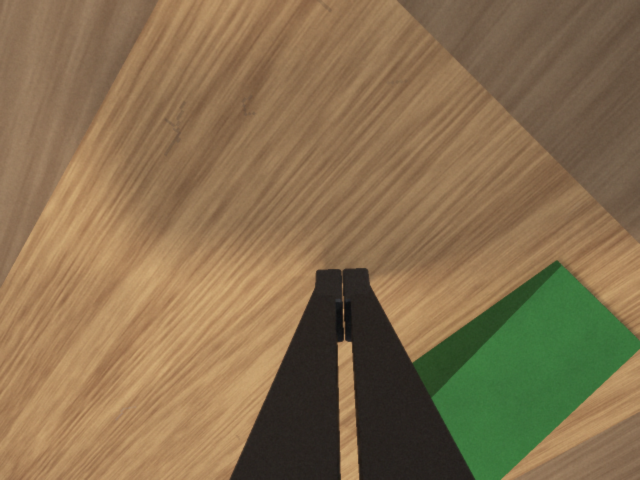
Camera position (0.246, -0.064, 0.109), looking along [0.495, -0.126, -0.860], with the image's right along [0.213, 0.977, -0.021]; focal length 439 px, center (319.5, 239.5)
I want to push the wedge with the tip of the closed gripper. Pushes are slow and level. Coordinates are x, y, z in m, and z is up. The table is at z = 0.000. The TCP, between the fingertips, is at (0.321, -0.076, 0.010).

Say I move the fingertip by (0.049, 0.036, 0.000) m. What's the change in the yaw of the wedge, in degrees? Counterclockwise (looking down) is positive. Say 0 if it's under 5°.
0

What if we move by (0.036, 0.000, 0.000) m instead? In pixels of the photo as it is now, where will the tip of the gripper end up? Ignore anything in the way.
(363, 377)
